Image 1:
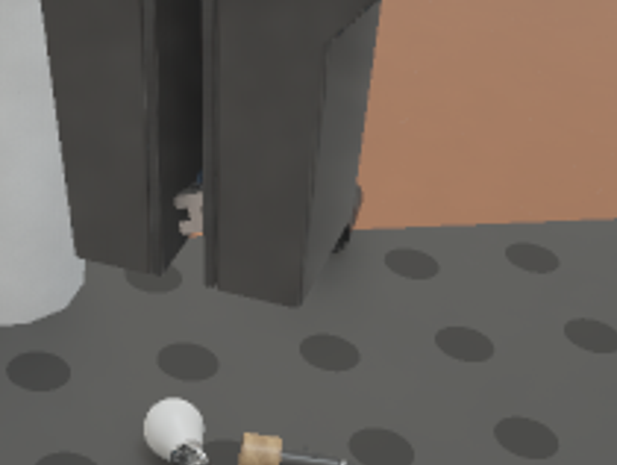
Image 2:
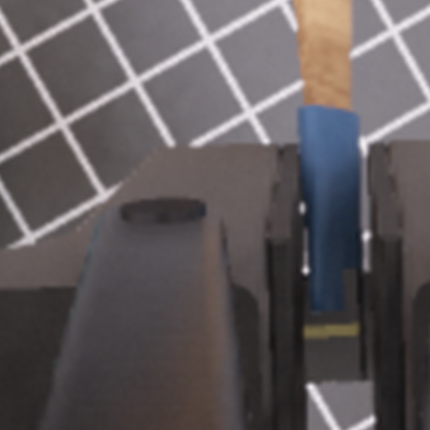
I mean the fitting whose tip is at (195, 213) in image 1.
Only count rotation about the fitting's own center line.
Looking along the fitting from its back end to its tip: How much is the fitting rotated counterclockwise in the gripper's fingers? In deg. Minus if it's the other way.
-19.3
